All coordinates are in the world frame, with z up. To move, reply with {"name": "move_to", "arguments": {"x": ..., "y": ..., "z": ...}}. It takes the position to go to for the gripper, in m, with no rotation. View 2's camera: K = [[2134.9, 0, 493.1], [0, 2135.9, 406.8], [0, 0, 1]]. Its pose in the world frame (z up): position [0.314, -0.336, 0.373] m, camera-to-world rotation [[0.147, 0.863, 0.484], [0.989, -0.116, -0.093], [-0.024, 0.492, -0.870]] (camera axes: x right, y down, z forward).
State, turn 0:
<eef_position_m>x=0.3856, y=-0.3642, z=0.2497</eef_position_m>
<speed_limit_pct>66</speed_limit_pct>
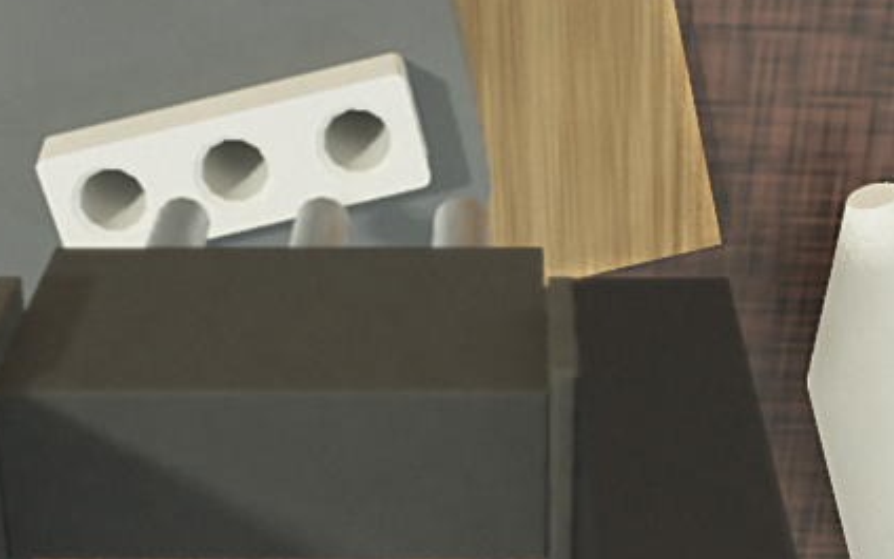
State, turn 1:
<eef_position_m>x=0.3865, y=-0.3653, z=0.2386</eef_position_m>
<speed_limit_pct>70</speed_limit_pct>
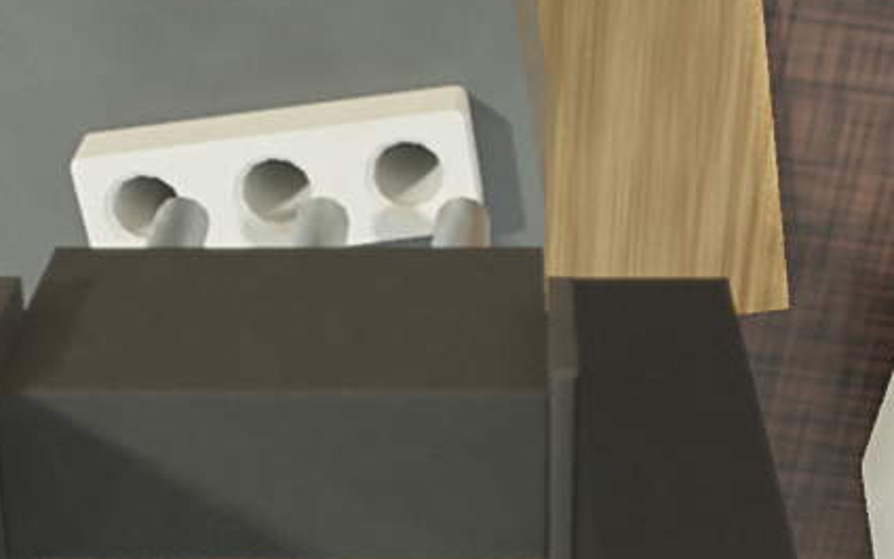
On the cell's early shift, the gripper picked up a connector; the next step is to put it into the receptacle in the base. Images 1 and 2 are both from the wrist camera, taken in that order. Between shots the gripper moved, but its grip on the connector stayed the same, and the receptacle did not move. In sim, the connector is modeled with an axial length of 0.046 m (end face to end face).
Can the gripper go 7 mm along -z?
{"name": "move_to", "arguments": {"x": 0.3865, "y": -0.3653, "z": 0.2316}}
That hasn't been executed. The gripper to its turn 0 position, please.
{"name": "move_to", "arguments": {"x": 0.3856, "y": -0.3642, "z": 0.2497}}
